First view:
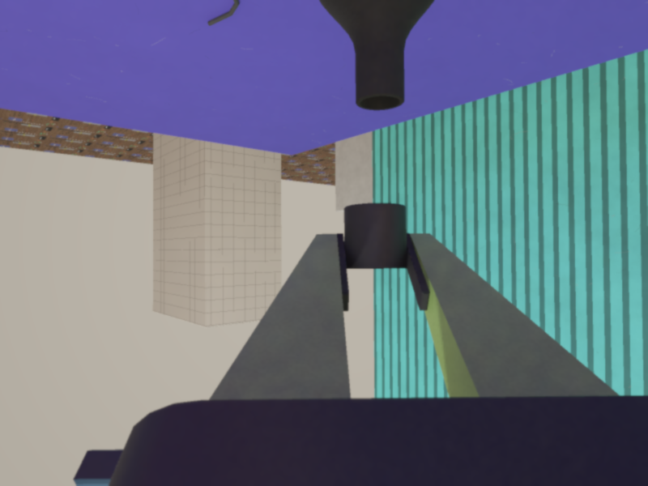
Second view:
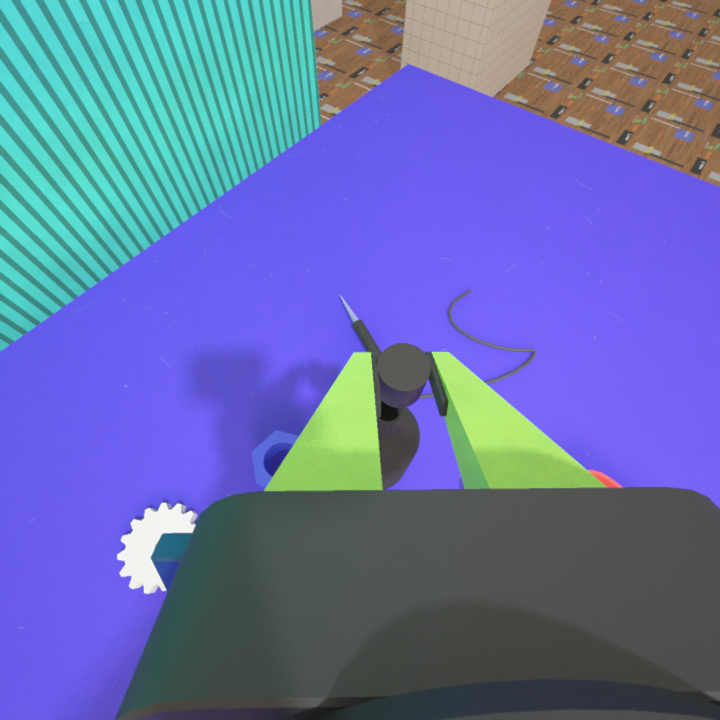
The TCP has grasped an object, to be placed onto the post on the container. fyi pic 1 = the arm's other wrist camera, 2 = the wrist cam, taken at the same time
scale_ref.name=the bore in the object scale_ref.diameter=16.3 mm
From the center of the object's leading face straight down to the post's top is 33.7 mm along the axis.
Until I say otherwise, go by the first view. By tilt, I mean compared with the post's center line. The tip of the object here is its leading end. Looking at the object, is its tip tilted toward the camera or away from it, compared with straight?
away
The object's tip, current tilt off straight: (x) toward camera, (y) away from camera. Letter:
y
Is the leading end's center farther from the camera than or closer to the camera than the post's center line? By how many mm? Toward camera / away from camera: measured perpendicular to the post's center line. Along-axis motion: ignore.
Closer, 2.5 mm
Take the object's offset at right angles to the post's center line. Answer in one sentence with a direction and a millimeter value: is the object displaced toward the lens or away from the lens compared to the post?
It is displaced 2.5 mm toward the lens.
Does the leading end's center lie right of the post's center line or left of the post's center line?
Left
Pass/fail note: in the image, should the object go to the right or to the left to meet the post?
To the right
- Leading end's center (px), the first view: (374, 207)
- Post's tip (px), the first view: (379, 103)
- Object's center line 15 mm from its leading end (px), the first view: (375, 254)
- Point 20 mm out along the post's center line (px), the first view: (380, 165)
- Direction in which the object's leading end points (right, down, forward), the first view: [-0.01, -1.00, 0.06]
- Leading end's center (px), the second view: (398, 385)
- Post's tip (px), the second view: (387, 408)
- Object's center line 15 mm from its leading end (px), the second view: (402, 371)
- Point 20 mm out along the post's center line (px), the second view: (390, 393)
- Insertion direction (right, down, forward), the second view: [-0.01, 0.46, 0.89]
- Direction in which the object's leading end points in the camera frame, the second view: [-0.01, 0.43, 0.90]
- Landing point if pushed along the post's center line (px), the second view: (392, 413)
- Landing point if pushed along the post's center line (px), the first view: (373, 100)
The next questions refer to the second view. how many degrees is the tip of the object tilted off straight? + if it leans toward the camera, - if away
-2.1°
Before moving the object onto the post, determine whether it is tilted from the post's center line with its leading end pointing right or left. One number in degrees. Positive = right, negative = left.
-0.6
